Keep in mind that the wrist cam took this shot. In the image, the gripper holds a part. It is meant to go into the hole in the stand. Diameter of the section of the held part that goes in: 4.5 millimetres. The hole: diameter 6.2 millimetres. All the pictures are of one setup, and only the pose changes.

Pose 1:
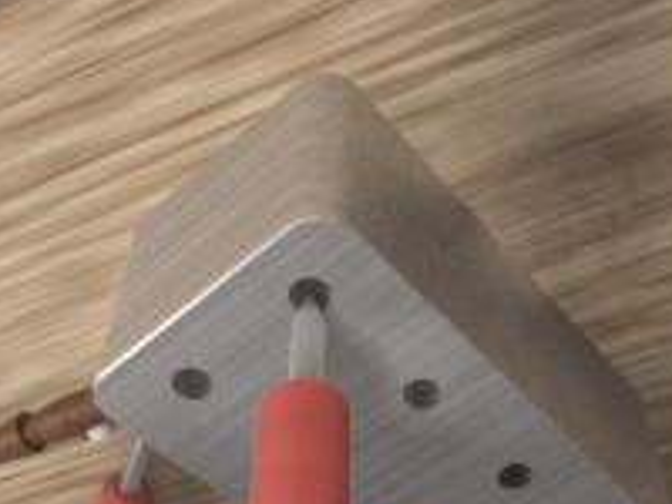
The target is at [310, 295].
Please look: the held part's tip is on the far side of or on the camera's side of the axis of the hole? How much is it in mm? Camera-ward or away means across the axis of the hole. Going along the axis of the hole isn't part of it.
0.0 mm
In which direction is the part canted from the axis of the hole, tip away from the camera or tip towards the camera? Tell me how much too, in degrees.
0°
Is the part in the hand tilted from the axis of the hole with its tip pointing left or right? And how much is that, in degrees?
0°
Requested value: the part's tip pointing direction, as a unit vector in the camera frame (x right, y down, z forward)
[-0.06, -0.72, 0.69]

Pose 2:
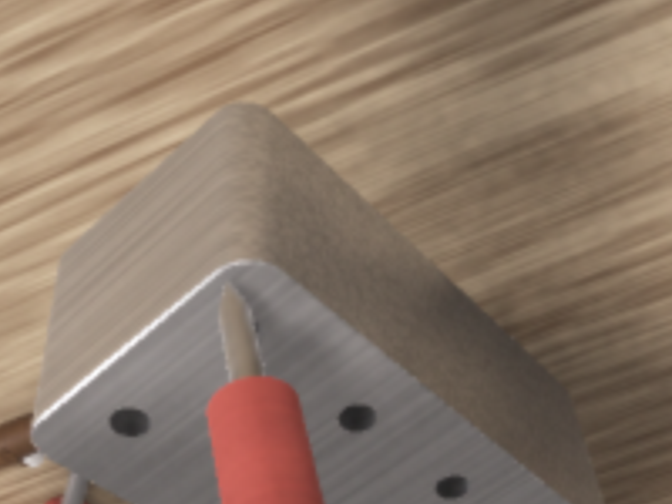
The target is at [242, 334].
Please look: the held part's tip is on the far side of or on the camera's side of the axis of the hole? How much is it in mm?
camera's side, 9.5 mm
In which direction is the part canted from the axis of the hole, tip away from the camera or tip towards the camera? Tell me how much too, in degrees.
towards, 2°
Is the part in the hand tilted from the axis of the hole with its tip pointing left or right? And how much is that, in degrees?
left, 7°
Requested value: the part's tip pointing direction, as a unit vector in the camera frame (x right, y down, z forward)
[-0.26, -0.77, 0.59]

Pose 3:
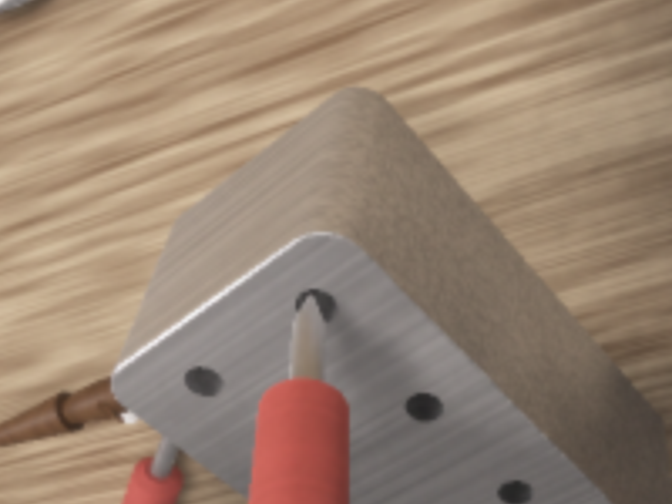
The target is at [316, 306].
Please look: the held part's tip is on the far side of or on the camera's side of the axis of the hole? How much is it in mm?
camera's side, 4.0 mm
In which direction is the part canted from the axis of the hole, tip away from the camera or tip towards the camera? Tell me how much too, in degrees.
away, 2°
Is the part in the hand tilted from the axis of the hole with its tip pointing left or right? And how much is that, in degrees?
left, 6°
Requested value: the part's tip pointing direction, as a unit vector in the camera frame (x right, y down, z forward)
[-0.06, -0.72, 0.69]

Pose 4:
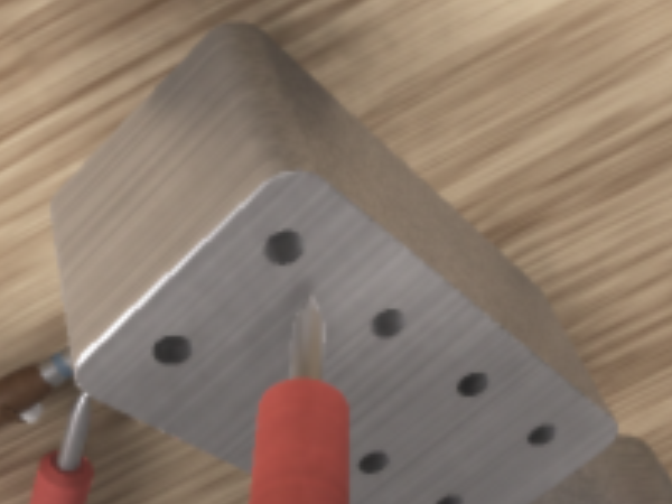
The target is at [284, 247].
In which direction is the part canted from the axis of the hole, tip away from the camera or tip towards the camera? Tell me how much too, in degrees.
away, 8°
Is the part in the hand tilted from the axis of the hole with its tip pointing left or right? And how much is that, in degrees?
right, 14°
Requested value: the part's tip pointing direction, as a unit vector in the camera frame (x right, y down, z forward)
[-0.06, -0.72, 0.69]

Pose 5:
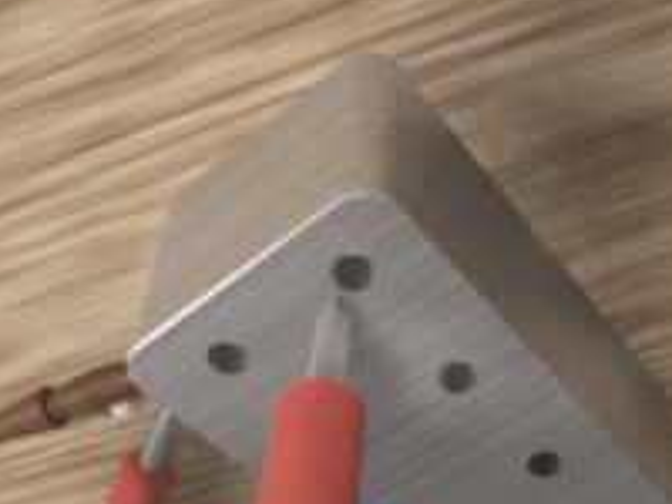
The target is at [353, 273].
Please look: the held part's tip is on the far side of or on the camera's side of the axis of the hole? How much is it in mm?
far side, 2.7 mm
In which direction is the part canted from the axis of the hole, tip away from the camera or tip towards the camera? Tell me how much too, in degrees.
0°
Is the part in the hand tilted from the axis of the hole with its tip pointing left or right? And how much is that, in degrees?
right, 3°
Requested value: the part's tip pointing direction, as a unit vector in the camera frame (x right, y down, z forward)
[0.01, -0.73, 0.69]
